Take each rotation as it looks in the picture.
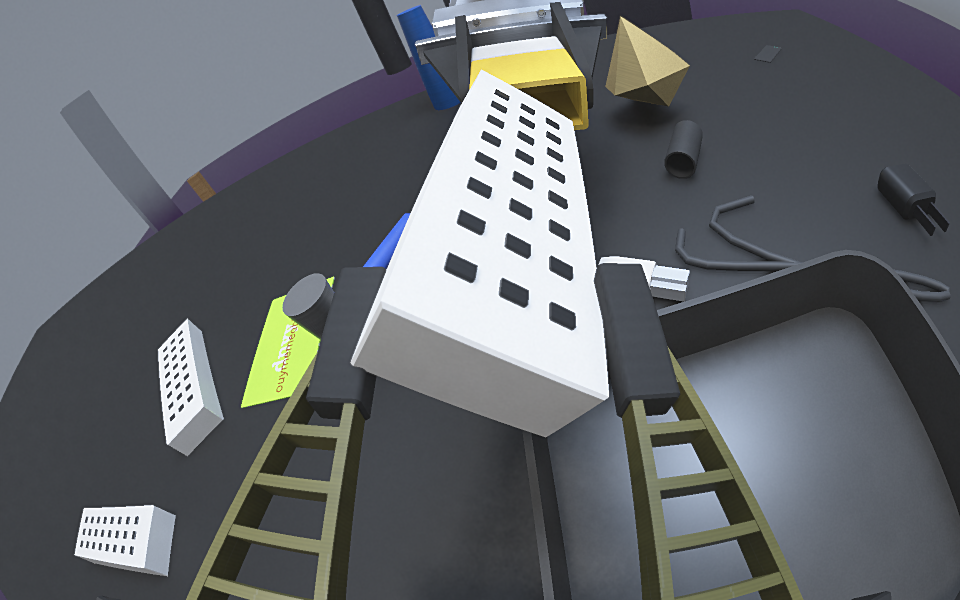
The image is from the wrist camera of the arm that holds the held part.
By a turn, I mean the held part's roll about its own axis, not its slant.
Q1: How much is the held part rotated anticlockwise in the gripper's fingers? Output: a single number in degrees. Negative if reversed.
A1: -29.6

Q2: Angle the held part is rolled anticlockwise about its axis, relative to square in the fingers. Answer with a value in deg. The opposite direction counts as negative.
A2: -29.6
